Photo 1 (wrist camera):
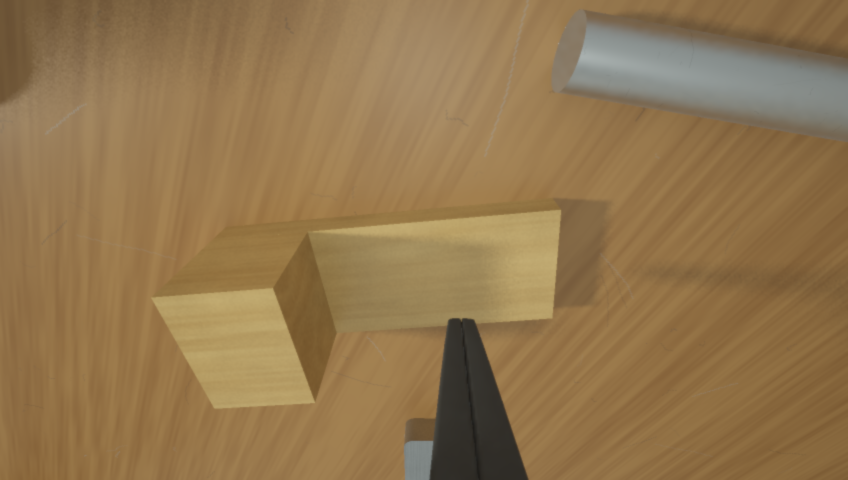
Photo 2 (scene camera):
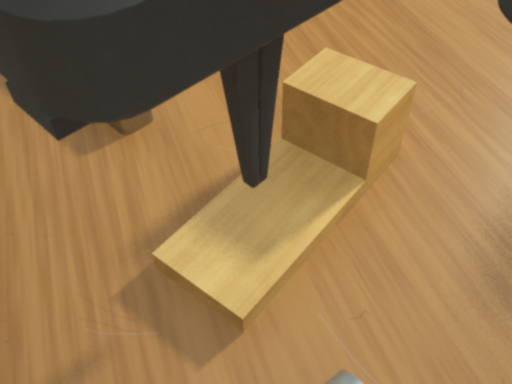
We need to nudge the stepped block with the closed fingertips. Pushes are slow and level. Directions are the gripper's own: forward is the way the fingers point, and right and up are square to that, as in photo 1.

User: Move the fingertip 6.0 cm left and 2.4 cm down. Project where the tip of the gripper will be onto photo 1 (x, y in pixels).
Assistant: (275, 376)

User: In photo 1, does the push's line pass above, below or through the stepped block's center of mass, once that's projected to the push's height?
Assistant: Below it

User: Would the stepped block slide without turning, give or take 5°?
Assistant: No
